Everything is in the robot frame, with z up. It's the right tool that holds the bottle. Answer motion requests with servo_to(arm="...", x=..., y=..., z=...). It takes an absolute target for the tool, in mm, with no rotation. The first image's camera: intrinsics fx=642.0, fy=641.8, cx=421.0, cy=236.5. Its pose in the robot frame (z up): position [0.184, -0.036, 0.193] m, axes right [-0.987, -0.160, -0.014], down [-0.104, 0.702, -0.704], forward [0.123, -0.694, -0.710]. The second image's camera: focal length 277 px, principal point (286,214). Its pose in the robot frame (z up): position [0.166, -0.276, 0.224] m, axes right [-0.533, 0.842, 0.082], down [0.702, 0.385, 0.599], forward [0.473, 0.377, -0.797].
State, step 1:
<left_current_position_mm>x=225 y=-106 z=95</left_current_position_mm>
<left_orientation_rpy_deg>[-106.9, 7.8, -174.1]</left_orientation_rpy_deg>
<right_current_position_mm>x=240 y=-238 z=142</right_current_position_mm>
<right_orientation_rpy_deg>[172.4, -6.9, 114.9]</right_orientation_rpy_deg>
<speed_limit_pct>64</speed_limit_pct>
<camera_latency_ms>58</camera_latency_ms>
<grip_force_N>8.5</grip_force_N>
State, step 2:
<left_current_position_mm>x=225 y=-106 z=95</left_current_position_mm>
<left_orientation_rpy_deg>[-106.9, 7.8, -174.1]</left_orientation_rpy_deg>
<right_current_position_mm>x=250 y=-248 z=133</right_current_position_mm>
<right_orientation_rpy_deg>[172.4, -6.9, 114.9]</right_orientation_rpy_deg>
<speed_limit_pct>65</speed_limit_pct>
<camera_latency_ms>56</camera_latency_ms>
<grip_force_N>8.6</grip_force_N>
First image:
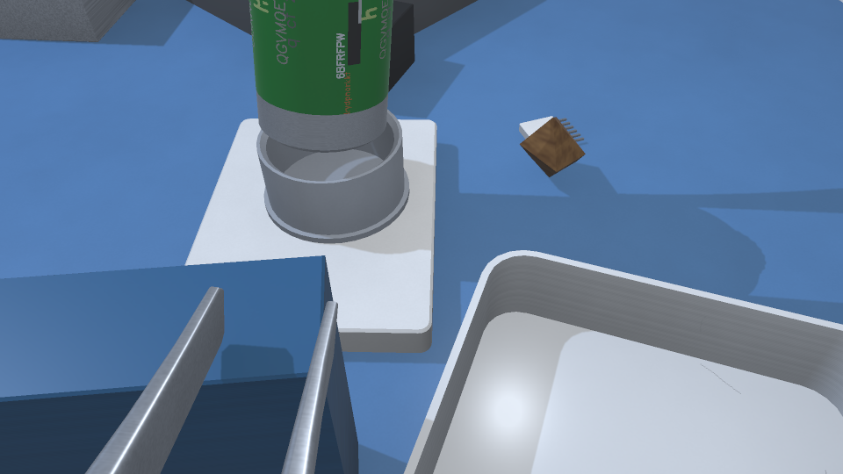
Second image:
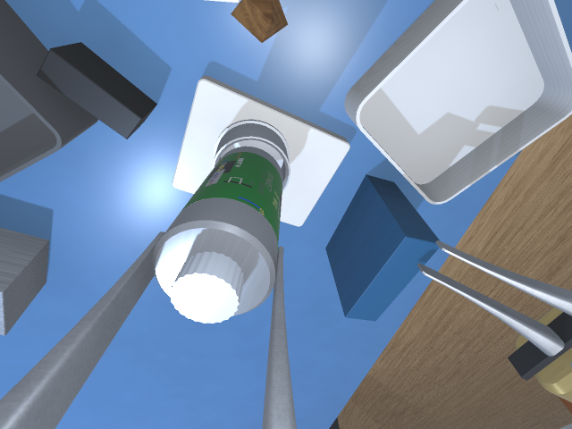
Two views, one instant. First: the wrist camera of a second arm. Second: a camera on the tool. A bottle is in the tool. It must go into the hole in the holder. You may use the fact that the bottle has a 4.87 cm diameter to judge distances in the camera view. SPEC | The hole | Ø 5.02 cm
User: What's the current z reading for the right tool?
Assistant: 133 mm
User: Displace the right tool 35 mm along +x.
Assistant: servo_to(arm="right", x=285, y=-248, z=133)
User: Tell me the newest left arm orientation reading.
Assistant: [-106.9, 7.8, -174.1]
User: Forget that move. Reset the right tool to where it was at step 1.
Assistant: servo_to(arm="right", x=240, y=-238, z=142)
